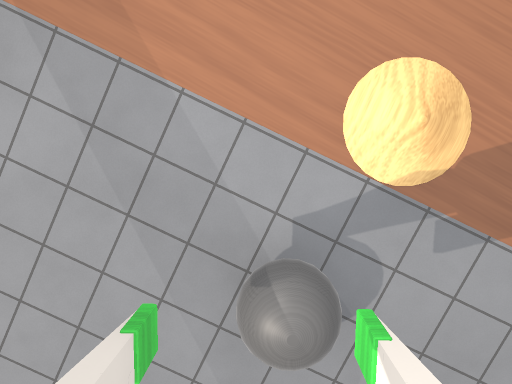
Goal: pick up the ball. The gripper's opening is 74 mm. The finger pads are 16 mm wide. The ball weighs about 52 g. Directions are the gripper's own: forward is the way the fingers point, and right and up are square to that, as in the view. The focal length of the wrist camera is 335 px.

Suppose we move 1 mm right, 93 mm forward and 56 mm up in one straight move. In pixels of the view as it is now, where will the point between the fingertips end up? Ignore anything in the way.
(261, 170)

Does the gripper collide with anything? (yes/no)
yes
